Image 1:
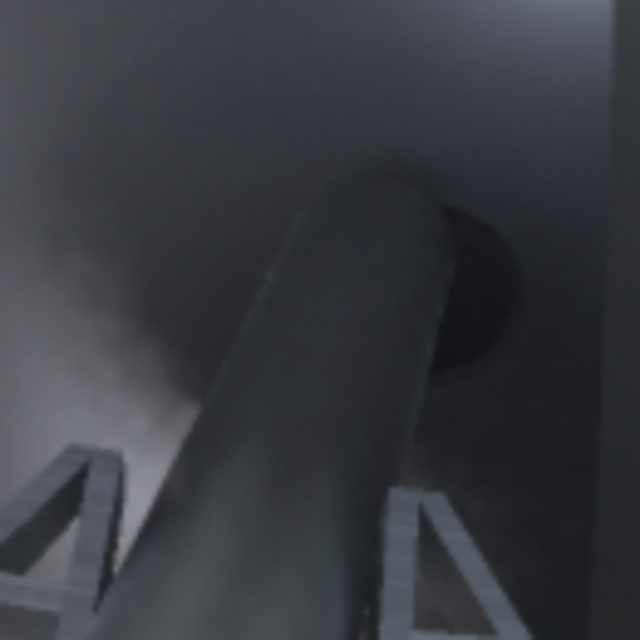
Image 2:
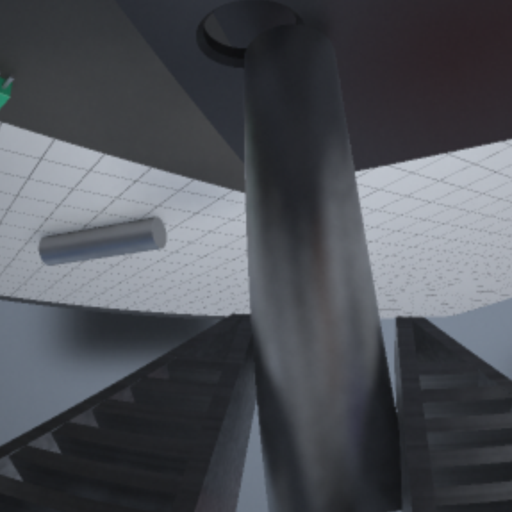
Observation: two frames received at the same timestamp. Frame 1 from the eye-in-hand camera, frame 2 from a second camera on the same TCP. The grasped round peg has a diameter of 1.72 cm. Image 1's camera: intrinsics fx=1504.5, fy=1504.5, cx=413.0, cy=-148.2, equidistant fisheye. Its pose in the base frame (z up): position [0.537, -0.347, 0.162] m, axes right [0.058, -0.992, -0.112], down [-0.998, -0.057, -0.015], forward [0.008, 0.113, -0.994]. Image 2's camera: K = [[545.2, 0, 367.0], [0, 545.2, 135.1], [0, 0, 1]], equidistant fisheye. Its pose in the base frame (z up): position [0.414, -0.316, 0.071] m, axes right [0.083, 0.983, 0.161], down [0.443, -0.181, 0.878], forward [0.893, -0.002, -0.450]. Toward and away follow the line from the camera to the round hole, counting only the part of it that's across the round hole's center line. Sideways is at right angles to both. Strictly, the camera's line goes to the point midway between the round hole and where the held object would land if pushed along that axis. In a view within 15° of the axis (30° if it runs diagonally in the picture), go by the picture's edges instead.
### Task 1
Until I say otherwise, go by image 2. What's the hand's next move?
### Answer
Swing the grasped round peg's tail end 11 degrees further from the camera, pivoting on its tip. Move the grasped round peg 7 mm to the left and 4 mm nearer to the camera. Then slide it straight in.
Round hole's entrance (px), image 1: [429, 297]
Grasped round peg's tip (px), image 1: [372, 249]
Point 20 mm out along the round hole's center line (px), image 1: [407, 355]
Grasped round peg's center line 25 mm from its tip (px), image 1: [329, 367]
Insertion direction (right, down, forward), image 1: [0.11, 0.01, 0.99]
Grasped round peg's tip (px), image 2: [289, 59]
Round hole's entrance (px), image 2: [250, 36]
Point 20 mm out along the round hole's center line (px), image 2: [256, 131]
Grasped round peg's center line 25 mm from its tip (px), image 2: [299, 167]
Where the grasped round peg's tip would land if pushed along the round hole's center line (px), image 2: [288, 47]
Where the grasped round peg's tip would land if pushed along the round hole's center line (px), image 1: [376, 243]
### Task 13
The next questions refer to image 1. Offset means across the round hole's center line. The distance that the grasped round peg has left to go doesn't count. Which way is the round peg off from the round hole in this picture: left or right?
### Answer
left
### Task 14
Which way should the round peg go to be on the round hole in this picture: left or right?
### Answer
right
